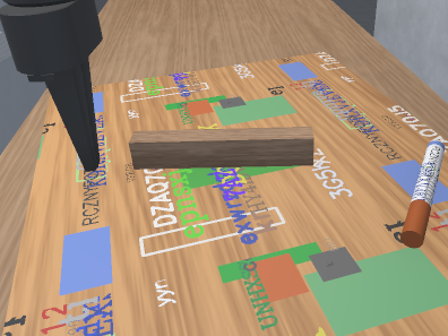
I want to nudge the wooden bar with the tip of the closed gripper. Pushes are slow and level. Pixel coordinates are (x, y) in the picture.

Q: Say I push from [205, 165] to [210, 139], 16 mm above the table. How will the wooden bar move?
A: It slides, and turns clockwise by about 25° (seen from above).
